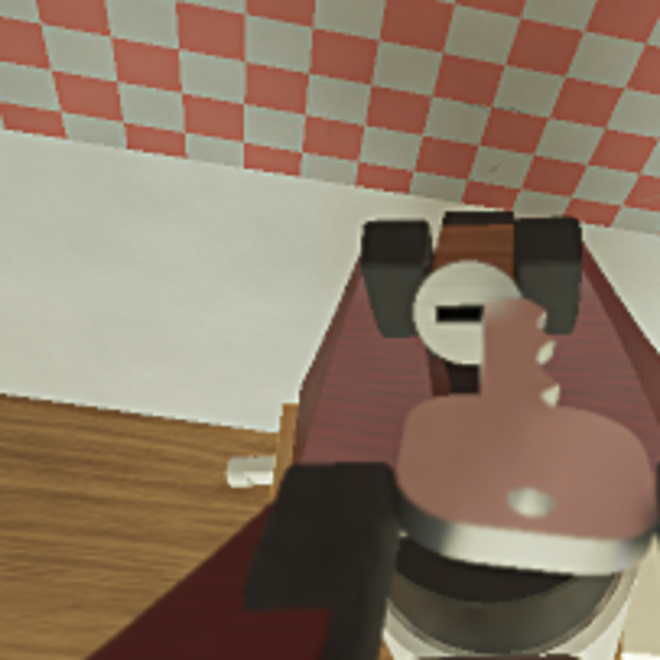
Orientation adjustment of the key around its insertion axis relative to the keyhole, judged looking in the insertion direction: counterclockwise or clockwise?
counterclockwise
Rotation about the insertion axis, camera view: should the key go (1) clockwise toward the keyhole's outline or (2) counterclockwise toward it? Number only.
2
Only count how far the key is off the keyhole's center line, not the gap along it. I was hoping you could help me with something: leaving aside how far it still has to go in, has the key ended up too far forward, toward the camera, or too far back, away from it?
forward
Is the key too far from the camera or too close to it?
Too close to the camera, by 2.2 mm.
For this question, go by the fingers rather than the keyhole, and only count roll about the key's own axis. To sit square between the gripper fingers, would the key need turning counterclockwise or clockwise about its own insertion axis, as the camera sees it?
Counterclockwise
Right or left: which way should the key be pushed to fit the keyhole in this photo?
It should be pushed to the left.
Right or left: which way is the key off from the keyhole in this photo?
It's off to the right.
